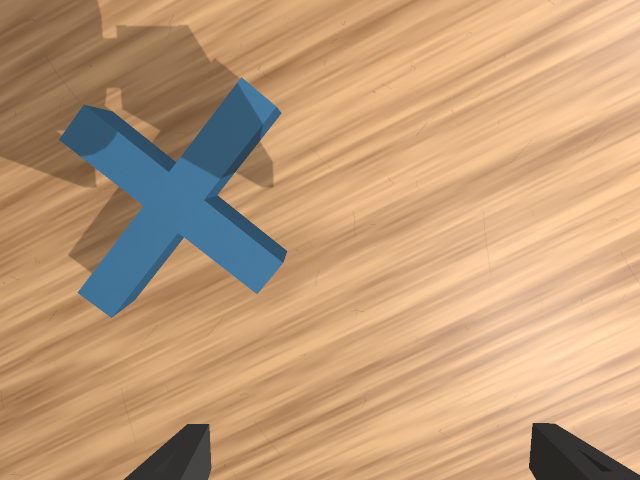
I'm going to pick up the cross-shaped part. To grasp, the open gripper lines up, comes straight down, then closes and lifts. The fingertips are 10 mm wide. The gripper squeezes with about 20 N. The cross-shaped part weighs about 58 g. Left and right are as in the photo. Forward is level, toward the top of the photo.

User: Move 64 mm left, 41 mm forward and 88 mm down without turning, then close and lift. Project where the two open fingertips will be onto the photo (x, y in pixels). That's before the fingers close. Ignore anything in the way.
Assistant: (86, 199) and (258, 199)

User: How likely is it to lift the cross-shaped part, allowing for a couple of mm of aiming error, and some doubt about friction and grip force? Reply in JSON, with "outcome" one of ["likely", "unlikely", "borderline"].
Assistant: {"outcome": "borderline"}

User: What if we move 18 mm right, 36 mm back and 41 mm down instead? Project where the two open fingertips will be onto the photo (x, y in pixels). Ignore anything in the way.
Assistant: (309, 473) and (521, 473)
